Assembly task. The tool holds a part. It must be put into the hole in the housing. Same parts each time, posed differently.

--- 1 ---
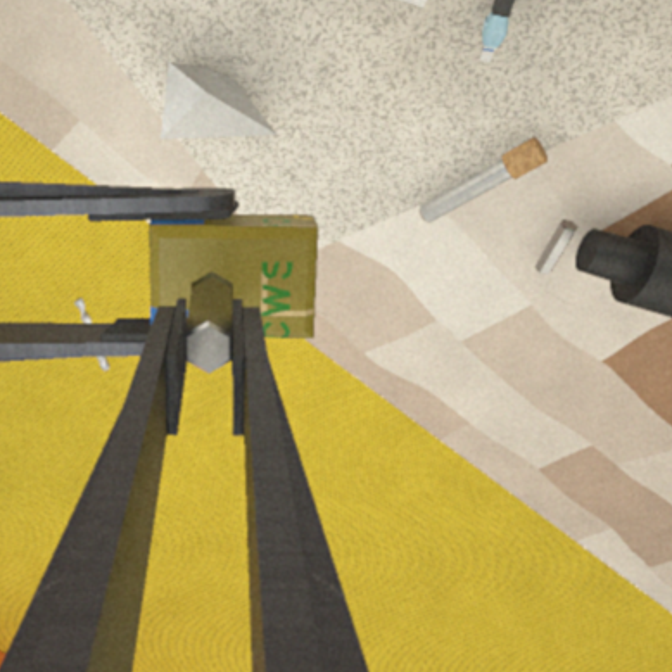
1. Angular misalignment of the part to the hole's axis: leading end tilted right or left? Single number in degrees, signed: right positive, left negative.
0.0
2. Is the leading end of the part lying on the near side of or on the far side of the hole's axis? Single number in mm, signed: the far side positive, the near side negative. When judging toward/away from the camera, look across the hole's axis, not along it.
0.0
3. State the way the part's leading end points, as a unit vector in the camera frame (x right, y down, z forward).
[-0.01, -0.34, 0.94]

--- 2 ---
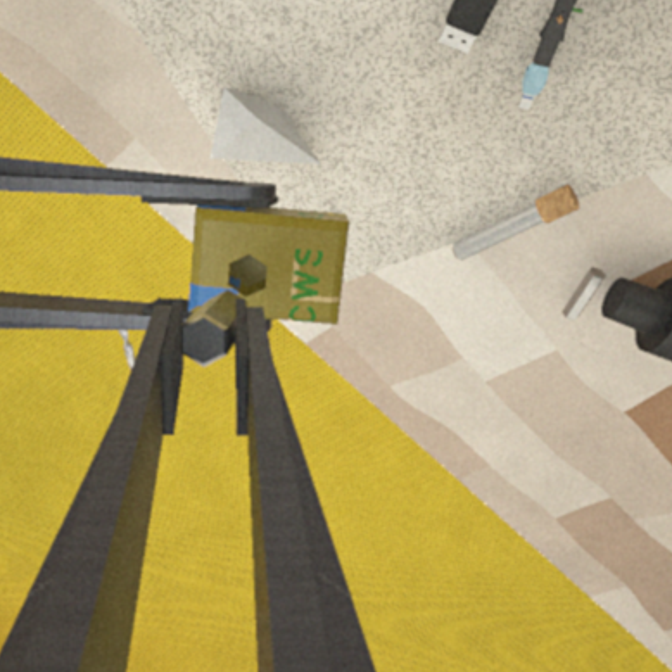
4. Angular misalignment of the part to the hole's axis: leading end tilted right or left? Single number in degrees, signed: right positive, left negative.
4.4
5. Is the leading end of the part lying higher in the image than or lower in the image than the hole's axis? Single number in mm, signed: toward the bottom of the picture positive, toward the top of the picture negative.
3.5
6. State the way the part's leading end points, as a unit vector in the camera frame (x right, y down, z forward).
[0.12, -0.21, 0.97]

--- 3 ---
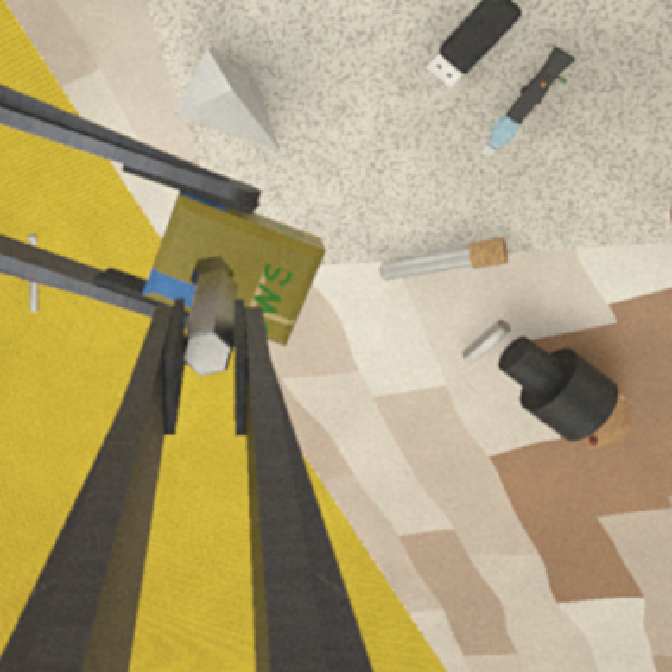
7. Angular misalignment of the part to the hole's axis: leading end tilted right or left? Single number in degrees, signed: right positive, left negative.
2.1
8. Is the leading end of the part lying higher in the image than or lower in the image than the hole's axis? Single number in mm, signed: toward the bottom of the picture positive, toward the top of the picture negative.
-1.3
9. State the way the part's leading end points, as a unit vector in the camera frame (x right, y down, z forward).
[0.02, -0.43, 0.90]

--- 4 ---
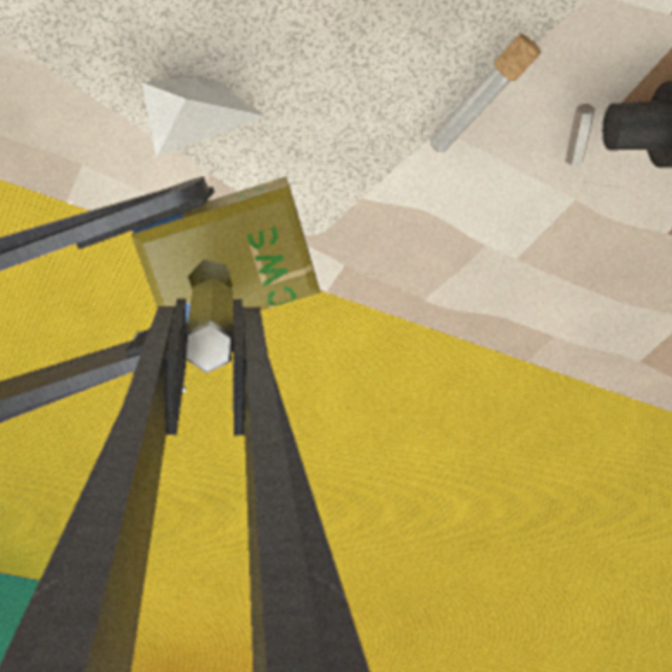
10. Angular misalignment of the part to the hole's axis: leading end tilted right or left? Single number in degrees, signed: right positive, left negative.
0.0
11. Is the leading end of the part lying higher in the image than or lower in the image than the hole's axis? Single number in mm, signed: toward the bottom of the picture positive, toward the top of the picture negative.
2.0
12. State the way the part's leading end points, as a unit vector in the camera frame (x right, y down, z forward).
[-0.01, -0.33, 0.94]

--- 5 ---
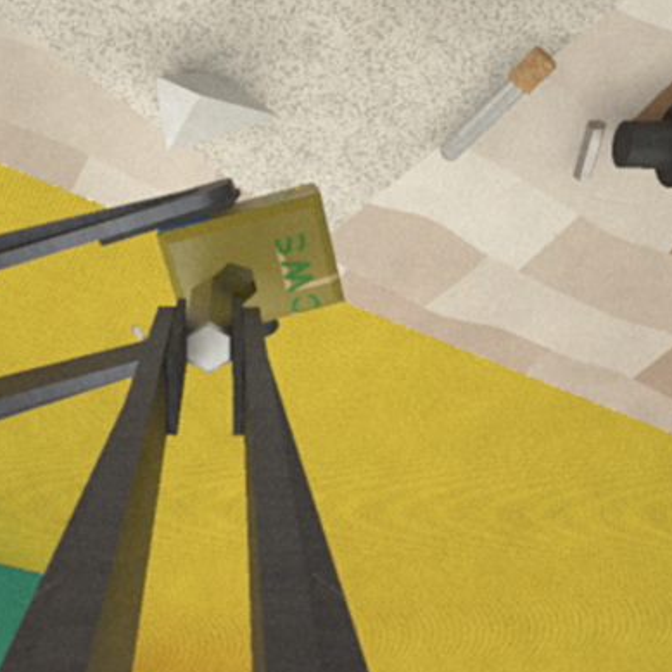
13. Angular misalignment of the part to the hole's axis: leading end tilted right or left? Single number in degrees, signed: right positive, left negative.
0.0
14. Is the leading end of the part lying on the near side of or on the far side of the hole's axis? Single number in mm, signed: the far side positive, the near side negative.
1.8
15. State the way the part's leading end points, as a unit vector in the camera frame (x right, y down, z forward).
[-0.01, -0.34, 0.94]

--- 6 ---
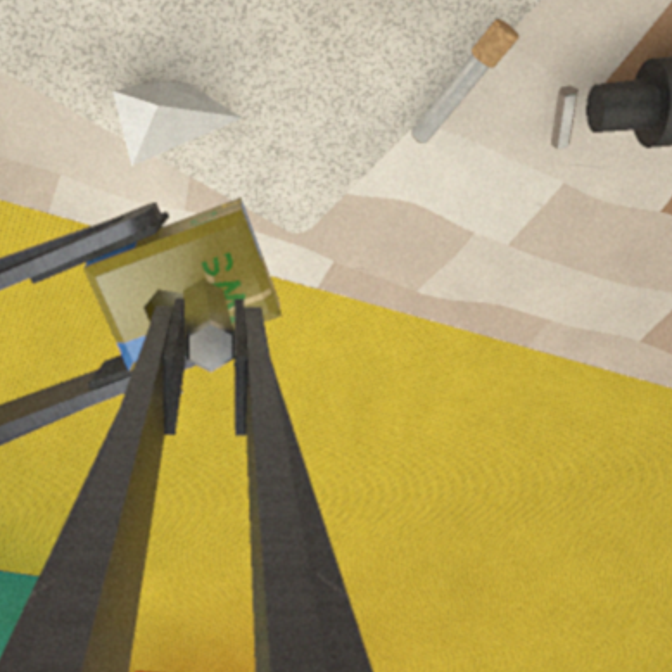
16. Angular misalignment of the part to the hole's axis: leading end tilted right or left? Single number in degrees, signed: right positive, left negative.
-3.6
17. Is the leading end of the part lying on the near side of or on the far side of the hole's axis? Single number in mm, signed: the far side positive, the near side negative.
-3.7
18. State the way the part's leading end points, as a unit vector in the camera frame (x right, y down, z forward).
[-0.08, -0.32, 0.94]

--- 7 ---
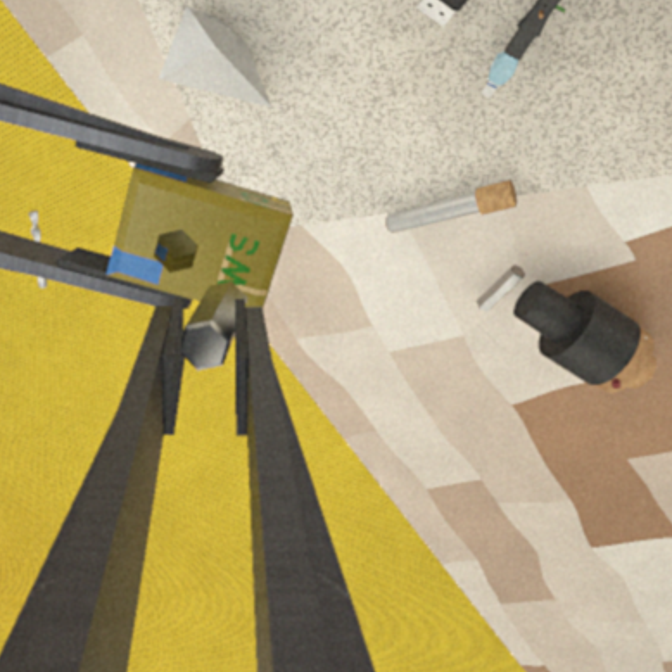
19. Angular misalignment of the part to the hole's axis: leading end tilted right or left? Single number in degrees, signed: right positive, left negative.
6.5
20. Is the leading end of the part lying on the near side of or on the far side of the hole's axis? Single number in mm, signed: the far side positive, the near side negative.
6.2
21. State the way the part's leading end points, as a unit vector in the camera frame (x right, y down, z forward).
[0.10, -0.30, 0.95]

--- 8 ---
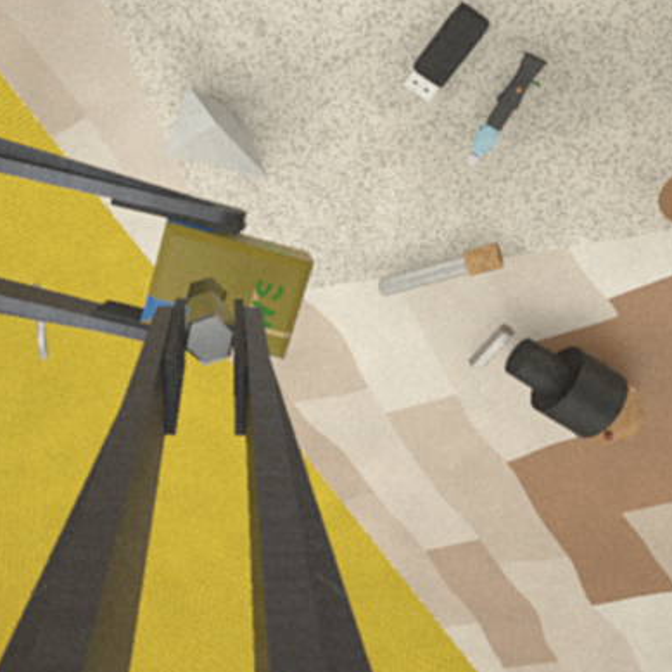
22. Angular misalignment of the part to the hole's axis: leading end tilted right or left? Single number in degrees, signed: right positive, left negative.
-1.7
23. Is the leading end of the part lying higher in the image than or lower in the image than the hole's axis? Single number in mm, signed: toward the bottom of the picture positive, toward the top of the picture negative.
-1.5
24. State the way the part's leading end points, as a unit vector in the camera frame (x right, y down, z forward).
[-0.06, -0.20, 0.98]
